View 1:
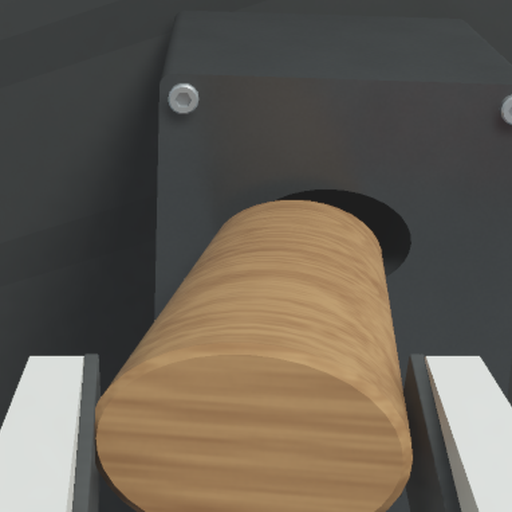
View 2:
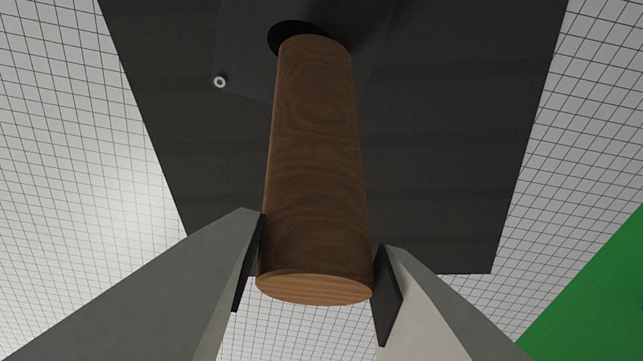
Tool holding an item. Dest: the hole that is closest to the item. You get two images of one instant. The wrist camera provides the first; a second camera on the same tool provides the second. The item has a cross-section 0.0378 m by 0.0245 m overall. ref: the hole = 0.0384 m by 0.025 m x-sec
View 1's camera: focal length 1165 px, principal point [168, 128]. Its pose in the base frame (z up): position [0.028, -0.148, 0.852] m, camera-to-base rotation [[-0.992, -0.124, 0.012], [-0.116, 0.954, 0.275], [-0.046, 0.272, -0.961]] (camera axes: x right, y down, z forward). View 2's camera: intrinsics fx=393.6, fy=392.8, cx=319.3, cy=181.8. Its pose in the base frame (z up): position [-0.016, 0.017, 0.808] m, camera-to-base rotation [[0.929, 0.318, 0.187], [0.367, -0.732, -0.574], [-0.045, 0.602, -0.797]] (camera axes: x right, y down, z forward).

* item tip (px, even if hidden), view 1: [296, 253]
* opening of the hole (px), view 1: [328, 240]
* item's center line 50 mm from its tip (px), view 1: [284, 301]
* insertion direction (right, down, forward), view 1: [0.05, -0.27, 0.96]
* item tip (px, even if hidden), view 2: [315, 56]
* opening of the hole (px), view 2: [302, 45]
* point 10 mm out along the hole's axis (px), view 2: [300, 51]
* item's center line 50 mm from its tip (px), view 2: [315, 119]
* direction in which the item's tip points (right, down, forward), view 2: [-0.01, -0.76, 0.64]
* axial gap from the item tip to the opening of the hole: 9 mm
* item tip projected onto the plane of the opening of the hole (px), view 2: [316, 50]
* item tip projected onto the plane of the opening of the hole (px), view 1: [294, 238]
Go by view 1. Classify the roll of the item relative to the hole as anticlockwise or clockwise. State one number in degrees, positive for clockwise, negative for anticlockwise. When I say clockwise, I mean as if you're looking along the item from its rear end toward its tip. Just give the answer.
-1
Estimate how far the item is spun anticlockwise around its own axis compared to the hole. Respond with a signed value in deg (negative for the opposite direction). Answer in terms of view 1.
1
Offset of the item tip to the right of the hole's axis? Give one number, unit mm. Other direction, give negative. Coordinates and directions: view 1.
-8
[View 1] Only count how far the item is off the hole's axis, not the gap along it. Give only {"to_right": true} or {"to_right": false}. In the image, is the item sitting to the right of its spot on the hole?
{"to_right": false}
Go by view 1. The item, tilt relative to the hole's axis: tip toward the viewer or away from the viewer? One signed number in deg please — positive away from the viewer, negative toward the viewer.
13
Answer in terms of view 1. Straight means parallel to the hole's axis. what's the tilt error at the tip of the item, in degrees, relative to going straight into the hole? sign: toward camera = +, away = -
-13°
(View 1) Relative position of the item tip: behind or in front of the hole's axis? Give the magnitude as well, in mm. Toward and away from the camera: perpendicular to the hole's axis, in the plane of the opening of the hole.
in front, 2 mm
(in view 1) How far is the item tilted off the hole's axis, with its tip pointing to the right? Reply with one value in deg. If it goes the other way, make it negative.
4
